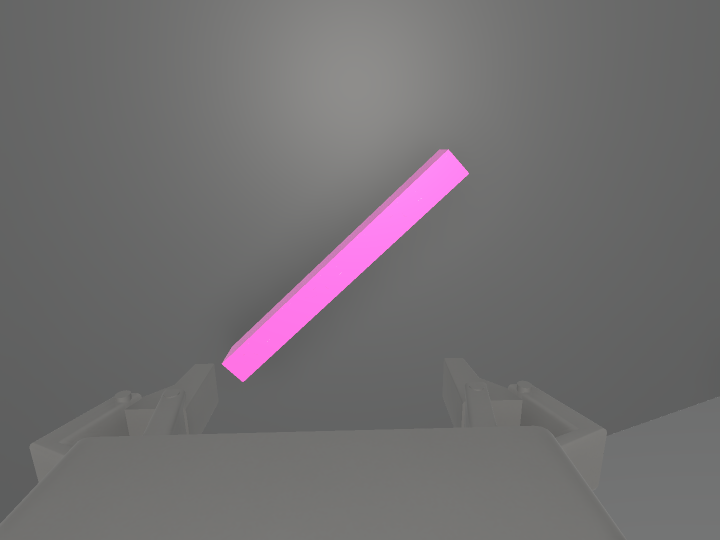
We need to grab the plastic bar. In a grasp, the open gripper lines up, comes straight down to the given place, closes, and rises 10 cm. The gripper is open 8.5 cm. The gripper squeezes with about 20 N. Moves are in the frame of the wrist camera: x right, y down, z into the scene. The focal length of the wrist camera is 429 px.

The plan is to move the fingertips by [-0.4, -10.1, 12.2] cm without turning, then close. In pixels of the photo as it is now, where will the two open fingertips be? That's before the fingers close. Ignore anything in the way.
[271, 181] and [400, 178]

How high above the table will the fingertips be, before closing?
1.3 cm

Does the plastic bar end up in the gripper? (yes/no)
no
